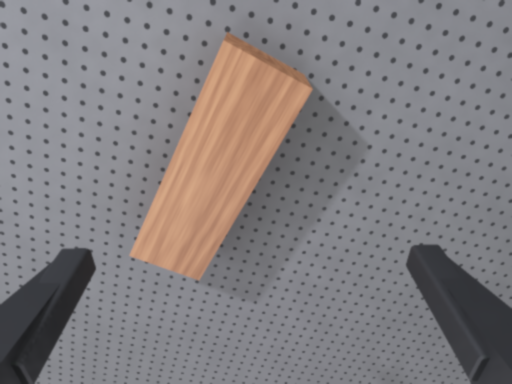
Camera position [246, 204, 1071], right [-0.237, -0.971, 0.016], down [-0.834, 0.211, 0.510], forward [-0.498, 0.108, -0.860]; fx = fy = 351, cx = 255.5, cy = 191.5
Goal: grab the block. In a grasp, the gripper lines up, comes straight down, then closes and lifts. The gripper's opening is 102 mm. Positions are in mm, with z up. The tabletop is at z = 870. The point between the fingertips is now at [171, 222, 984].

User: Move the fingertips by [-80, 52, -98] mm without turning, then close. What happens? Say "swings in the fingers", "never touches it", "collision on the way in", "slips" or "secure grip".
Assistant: slips

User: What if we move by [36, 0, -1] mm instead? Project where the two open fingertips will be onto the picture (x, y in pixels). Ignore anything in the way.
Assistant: [35, 160] and [403, 157]

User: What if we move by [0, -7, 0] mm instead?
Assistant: [113, 254] and [428, 251]
